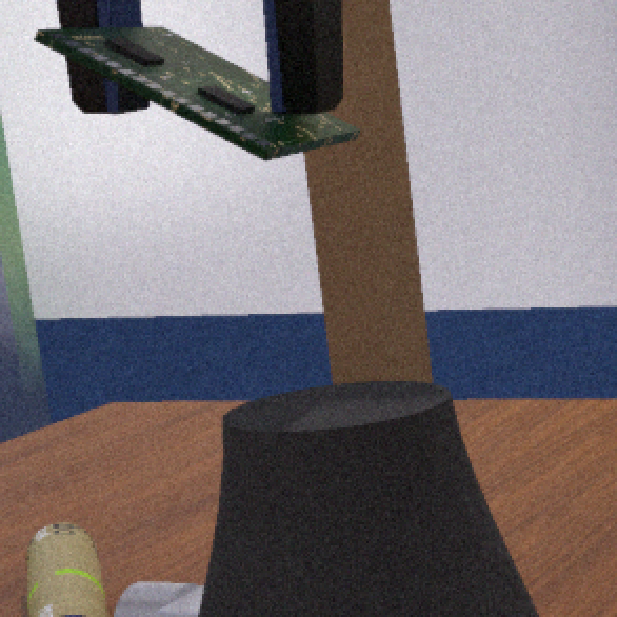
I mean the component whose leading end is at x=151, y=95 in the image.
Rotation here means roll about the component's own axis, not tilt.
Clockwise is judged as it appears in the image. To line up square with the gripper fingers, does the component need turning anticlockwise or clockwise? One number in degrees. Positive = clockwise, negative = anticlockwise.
-27.6
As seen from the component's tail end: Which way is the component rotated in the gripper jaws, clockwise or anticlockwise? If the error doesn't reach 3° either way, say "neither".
anticlockwise
